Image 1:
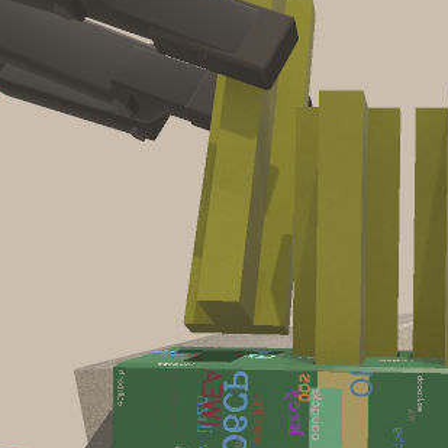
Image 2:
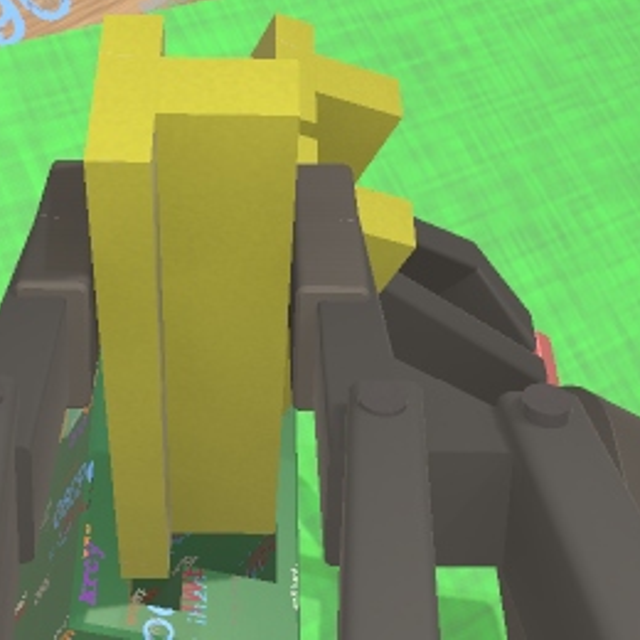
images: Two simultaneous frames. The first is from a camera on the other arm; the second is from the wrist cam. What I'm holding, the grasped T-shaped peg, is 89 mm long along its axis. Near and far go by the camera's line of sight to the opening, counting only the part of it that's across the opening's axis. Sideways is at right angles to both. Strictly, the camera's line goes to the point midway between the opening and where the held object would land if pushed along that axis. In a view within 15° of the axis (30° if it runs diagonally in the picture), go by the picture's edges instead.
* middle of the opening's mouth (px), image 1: [220, 355]
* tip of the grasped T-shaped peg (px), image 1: [229, 318]
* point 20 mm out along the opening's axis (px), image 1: [221, 258]
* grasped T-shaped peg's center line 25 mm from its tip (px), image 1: [241, 211]
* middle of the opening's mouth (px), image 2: [207, 538]
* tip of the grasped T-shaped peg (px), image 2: [201, 505]
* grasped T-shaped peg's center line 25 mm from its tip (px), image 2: [200, 412]
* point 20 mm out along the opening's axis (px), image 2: [258, 476]
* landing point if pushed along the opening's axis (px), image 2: [183, 528]
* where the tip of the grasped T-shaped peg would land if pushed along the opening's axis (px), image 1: [228, 354]
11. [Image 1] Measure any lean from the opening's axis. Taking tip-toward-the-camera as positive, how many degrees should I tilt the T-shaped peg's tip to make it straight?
-20.8 degrees
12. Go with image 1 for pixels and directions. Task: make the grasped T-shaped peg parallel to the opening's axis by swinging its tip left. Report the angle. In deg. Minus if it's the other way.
-5.4
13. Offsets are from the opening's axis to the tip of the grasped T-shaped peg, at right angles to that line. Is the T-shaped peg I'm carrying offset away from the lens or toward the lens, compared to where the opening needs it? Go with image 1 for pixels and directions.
It's offset away from the lens.
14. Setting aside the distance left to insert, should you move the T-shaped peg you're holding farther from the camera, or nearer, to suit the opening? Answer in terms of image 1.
Nearer
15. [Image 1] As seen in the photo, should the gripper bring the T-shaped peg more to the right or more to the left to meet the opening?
It should bring it more to the left.
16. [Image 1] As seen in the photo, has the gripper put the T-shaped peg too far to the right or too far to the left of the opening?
It has put it too far to the right.
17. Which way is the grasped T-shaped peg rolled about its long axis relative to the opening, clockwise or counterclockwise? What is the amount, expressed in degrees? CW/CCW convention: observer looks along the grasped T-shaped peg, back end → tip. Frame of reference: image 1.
0.0°
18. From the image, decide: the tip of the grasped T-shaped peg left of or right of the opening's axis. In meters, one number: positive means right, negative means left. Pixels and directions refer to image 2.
-0.004
